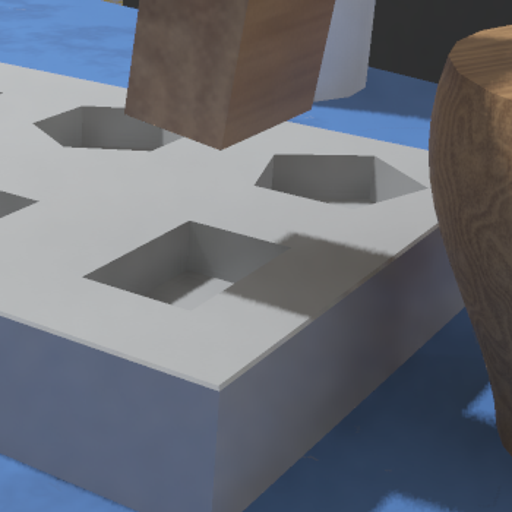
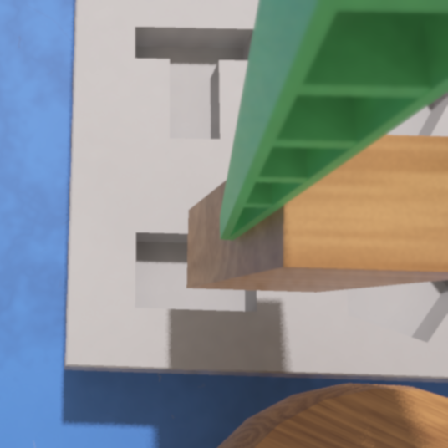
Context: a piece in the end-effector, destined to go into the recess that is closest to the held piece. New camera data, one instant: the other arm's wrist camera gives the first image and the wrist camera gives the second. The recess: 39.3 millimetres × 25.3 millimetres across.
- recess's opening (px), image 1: (190, 261)
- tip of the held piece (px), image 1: (221, 112)
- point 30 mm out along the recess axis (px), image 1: (197, 116)
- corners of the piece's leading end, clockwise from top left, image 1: (123, 114), (221, 78), (311, 110), (220, 150)
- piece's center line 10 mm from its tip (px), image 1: (229, 62)
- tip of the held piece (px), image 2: (252, 251)
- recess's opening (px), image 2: (195, 271)
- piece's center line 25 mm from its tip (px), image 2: (288, 238)
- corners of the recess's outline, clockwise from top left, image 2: (135, 232), (255, 235), (256, 311), (135, 307)
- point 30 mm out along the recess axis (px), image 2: (221, 248)
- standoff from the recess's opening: 29 mm
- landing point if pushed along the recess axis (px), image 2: (222, 272)
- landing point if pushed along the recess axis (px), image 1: (213, 249)
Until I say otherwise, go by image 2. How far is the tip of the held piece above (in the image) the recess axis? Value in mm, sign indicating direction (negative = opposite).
0
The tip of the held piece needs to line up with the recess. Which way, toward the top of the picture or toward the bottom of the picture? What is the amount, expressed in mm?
0 mm
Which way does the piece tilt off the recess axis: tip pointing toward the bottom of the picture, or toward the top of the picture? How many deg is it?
7° up
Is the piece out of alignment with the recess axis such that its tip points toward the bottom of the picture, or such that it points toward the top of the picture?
up
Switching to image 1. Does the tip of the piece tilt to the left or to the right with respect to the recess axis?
left
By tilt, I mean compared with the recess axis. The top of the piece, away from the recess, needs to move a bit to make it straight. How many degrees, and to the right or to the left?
7° to the left
